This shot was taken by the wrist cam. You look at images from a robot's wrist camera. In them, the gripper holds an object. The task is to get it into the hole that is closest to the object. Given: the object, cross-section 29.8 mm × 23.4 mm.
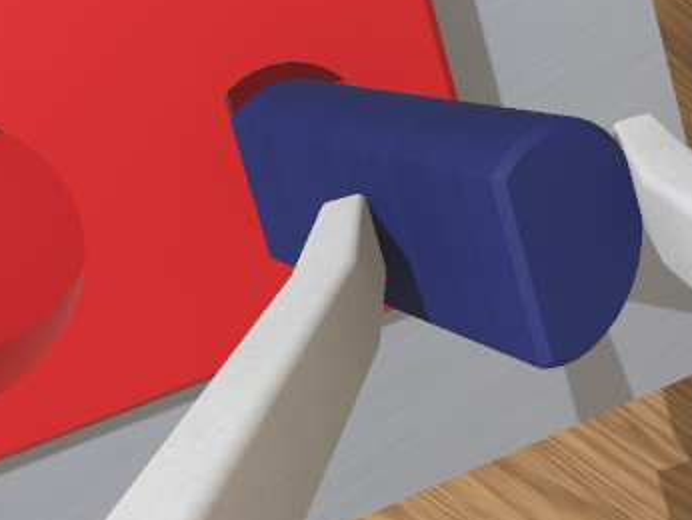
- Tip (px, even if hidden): (289, 166)
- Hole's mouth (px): (289, 144)
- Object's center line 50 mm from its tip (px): (480, 217)
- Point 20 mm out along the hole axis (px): (300, 179)
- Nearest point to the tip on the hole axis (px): (295, 162)
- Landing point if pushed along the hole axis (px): (284, 148)
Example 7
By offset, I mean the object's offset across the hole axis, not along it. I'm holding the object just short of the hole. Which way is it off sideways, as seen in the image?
Left.
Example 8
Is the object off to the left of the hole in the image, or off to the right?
It's off to the left.
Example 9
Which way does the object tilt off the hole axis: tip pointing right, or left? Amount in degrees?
Left, 26.3°
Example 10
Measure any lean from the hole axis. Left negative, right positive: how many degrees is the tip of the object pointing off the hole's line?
-26.3°
